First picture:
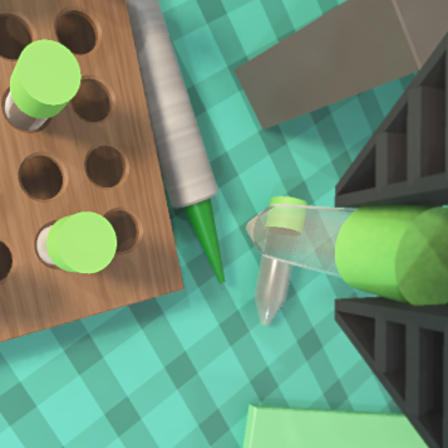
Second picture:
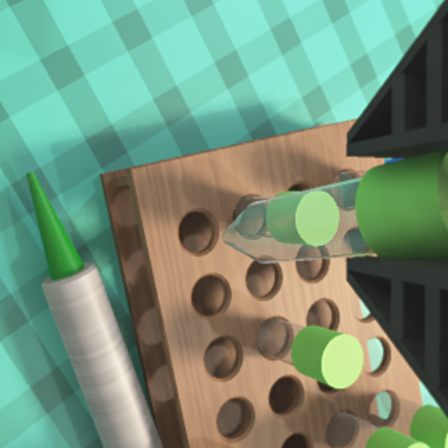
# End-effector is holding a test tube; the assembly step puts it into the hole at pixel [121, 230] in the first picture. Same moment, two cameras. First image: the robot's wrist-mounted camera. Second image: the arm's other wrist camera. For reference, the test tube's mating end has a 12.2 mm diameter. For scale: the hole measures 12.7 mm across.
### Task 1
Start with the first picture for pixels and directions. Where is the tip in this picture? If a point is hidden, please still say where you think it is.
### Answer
(251, 227)
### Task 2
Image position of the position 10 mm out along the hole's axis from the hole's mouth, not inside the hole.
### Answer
(133, 229)
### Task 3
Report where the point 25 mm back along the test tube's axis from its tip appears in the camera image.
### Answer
(320, 238)
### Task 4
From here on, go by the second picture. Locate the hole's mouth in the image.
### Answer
(198, 232)
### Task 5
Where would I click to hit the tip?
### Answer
(227, 237)
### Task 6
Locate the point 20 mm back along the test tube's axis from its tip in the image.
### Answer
(298, 226)
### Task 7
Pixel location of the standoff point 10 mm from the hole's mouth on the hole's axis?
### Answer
(216, 233)
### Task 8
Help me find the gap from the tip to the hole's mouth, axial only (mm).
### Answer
41.7
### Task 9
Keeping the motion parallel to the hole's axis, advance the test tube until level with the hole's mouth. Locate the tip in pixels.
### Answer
(145, 230)
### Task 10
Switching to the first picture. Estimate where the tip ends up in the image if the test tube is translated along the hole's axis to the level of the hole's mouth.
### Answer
(172, 234)
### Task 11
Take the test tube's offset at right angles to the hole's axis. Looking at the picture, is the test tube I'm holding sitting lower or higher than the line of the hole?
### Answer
lower
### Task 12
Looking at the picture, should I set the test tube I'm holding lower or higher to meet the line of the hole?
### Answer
higher
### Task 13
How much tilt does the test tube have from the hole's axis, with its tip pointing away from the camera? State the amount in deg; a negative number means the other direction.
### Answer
+6
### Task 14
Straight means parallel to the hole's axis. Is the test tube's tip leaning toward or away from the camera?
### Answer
It's leaning away from the camera.
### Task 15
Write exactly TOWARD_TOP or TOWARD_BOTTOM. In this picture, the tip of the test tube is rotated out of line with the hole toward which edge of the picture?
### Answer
TOWARD_TOP
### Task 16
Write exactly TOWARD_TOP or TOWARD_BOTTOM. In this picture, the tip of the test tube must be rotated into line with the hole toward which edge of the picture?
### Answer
TOWARD_BOTTOM
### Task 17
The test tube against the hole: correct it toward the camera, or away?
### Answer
toward the camera
